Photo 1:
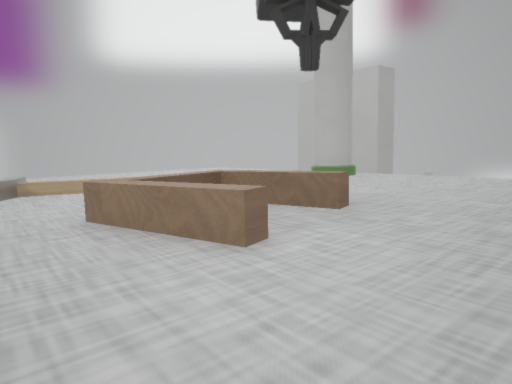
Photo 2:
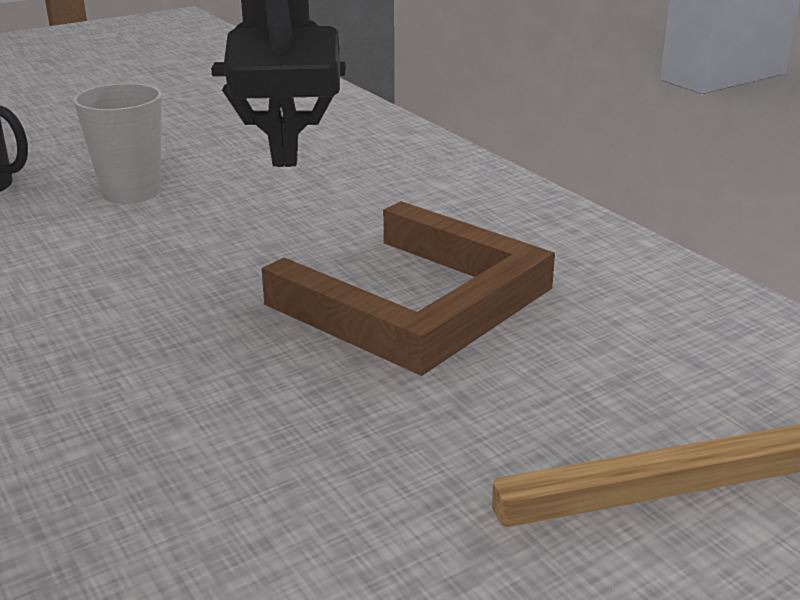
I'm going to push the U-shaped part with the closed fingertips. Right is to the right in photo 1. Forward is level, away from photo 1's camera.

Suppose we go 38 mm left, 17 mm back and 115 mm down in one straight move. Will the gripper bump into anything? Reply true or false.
true
